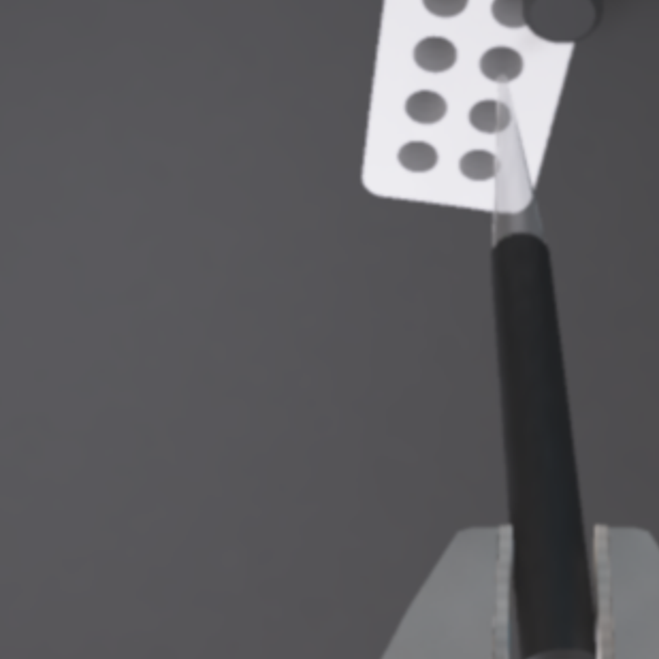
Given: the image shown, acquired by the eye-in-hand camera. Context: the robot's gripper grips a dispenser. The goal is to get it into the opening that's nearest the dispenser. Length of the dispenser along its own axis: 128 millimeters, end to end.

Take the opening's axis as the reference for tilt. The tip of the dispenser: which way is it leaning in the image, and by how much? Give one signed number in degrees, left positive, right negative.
5°

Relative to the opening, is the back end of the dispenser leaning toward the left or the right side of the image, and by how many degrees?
Toward the right side, 5 degrees

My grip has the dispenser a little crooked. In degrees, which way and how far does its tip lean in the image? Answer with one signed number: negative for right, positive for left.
5°
